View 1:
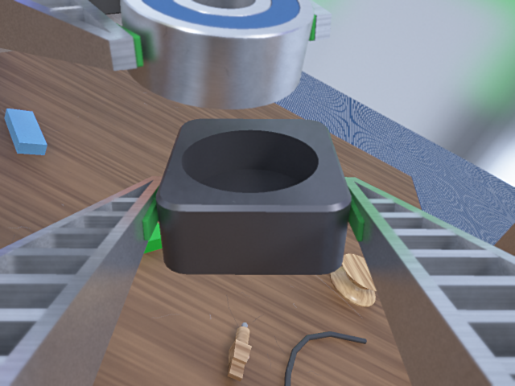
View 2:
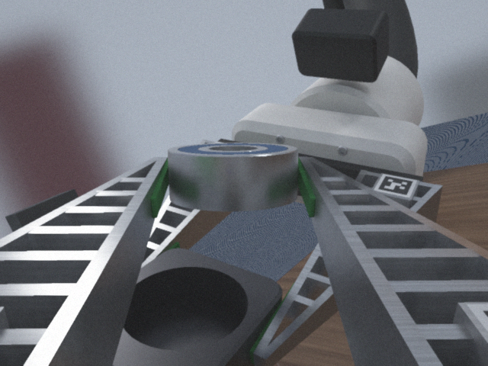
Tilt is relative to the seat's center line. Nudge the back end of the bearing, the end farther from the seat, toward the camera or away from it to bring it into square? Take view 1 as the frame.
Away from it
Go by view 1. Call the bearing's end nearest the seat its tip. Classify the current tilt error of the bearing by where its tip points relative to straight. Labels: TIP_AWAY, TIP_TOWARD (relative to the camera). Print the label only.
TIP_AWAY
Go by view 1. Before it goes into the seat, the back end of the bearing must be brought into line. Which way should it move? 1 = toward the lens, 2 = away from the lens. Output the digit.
2
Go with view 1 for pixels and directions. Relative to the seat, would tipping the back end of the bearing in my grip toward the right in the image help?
No
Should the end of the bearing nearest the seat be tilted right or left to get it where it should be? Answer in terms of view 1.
right
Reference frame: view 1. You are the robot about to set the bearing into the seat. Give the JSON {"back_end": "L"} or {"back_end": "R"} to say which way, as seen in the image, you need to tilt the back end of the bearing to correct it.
{"back_end": "L"}
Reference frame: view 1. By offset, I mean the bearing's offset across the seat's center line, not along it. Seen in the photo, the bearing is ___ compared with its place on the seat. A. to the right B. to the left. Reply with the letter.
B
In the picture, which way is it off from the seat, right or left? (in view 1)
left
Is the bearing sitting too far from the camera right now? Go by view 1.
No
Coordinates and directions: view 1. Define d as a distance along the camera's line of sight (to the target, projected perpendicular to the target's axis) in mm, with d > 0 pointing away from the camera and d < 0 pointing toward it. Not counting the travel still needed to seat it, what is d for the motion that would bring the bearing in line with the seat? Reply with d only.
17.3
